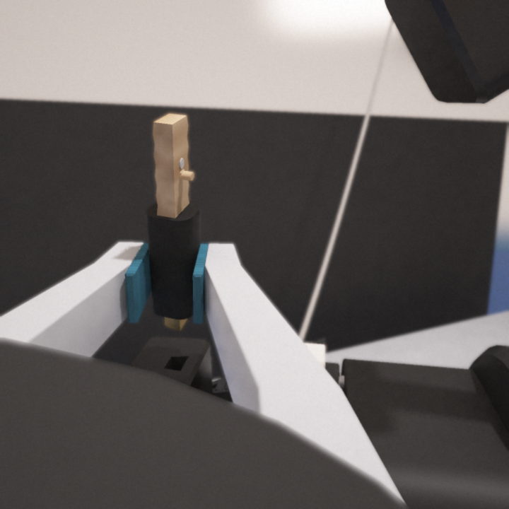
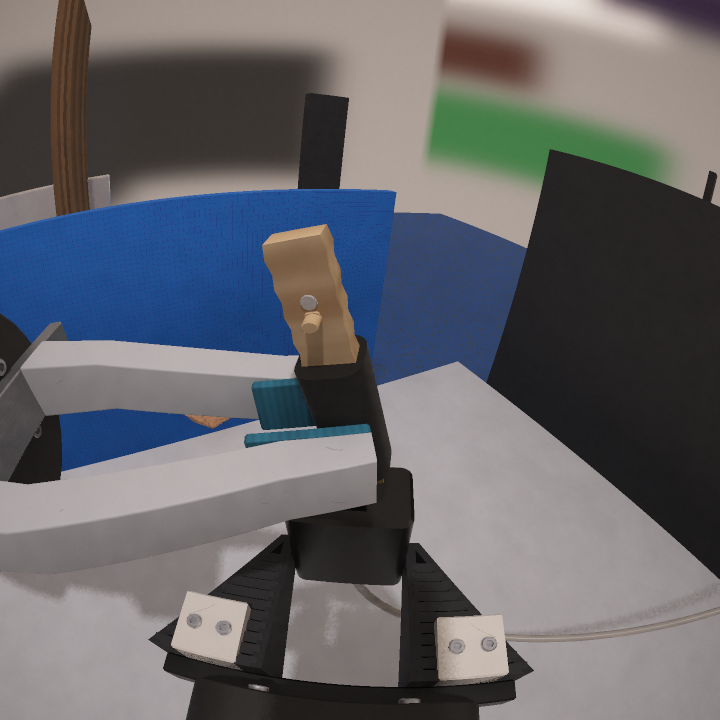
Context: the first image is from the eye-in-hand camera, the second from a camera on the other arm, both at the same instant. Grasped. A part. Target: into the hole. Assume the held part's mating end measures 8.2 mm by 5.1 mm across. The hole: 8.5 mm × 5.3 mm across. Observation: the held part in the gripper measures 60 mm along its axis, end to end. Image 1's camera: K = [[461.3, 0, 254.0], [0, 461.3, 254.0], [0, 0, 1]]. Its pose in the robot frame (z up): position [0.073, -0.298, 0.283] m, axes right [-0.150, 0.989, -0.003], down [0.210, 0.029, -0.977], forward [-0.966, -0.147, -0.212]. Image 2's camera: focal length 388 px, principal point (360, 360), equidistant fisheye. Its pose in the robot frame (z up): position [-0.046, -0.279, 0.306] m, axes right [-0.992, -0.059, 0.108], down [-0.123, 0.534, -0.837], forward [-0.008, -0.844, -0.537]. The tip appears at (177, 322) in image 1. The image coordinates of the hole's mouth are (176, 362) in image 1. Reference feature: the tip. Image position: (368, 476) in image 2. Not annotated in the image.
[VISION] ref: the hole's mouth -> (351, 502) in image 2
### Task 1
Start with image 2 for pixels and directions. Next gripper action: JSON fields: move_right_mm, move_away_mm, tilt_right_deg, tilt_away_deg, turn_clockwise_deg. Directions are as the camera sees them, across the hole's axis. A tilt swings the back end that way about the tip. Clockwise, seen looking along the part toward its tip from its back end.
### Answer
{"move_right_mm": -4.2, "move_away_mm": 0.1, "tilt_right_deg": 12, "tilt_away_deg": 6, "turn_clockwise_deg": -5}
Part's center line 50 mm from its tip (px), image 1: (172, 160)
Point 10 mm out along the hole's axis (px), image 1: (173, 332)
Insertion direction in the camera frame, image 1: [0.03, 0.95, 0.30]
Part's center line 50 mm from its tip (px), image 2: (311, 292)
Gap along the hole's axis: 11.1 mm
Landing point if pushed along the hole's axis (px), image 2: (367, 503)
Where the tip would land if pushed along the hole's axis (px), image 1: (180, 355)
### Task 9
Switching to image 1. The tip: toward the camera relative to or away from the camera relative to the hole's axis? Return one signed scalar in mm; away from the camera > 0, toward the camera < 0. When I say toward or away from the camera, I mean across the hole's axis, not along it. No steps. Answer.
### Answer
3.9
